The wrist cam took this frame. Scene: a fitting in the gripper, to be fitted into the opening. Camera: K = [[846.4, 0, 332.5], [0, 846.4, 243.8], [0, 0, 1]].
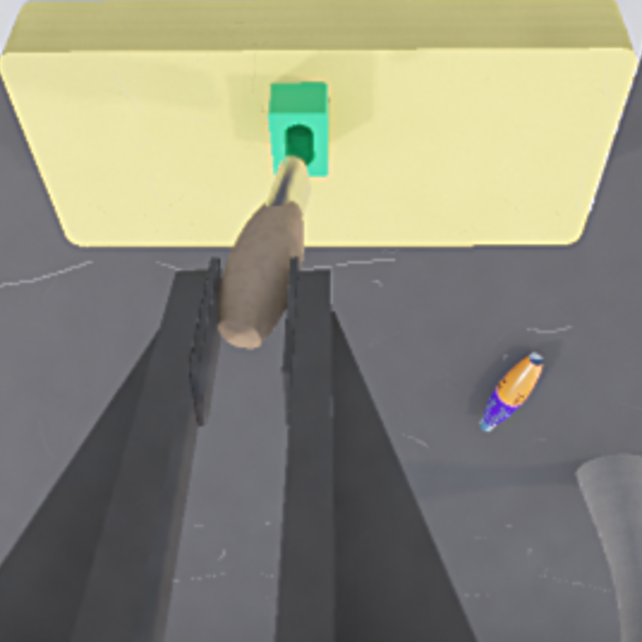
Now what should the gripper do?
Tilt the fitting's back end 13° right, pivoting on its tip. Turn it 11° clockwise, as seen from its back end. Move the fitting 2 mm to the far side. Then guide it straight in.

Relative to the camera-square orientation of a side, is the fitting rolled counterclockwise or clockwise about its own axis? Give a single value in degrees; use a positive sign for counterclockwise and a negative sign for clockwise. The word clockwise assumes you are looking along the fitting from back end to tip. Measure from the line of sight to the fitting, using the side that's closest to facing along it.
27

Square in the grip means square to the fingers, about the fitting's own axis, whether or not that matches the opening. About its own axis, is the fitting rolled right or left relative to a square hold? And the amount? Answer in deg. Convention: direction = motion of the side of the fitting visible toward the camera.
Left, 11°

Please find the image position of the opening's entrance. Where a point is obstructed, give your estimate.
(299, 146)

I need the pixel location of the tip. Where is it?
(297, 176)

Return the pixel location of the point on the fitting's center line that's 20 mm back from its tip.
(262, 270)

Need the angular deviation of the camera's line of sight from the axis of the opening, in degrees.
44°

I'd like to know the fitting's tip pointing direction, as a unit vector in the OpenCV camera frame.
[0.23, -0.75, 0.61]

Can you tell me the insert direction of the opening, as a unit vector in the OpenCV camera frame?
[0.01, -0.77, 0.63]

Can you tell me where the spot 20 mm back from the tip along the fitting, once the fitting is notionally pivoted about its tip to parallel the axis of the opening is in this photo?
(292, 273)

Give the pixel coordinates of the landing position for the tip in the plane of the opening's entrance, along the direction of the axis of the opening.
(298, 138)

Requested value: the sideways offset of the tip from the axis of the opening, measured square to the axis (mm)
2 mm
